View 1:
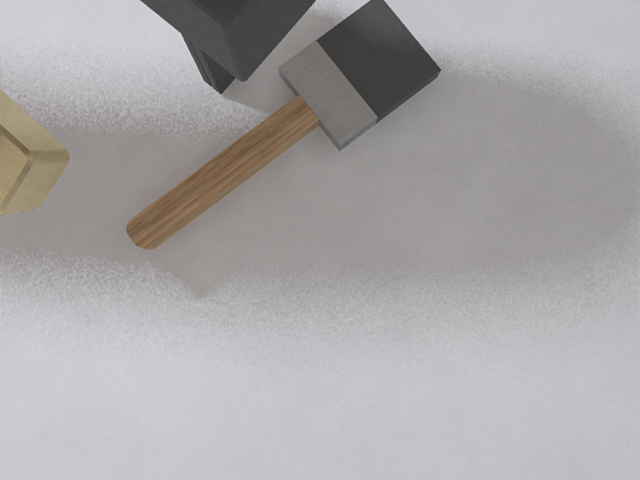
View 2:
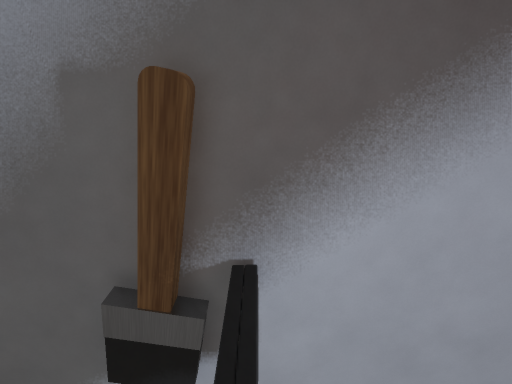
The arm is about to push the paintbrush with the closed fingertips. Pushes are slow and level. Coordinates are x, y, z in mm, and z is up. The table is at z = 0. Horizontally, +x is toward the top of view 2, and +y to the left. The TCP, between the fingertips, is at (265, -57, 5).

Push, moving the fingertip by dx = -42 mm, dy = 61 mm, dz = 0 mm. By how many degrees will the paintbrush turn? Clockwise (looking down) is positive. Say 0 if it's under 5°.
23

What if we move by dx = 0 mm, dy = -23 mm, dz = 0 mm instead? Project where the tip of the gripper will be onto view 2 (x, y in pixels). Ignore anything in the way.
(288, 280)

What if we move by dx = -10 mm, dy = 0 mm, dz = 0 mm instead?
(246, 293)
